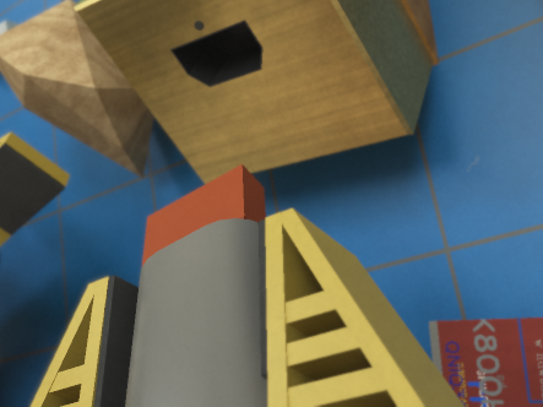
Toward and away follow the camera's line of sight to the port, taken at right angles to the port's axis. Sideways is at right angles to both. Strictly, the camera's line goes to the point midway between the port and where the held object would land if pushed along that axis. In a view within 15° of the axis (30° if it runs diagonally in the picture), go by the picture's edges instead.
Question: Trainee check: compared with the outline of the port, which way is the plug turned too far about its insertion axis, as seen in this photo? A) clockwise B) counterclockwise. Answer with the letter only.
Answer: B
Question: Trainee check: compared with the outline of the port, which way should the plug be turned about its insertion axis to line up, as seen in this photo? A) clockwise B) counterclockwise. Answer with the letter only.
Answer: A
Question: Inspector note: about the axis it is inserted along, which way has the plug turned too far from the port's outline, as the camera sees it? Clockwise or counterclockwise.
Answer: counterclockwise
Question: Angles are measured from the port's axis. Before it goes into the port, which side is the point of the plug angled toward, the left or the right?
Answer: It's angled toward the left.
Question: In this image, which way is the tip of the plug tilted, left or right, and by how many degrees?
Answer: Left, 17 degrees
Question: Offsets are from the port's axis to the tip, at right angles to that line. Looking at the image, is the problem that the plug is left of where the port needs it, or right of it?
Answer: It's right of it.
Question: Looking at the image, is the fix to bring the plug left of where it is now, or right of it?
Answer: The fix is to bring it left.
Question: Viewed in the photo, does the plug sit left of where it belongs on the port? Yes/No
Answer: No
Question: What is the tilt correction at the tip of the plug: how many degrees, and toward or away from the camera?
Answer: 13° toward the camera
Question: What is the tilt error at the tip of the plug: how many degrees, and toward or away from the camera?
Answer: 13° away from the camera
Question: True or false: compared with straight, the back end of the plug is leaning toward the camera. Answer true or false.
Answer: true
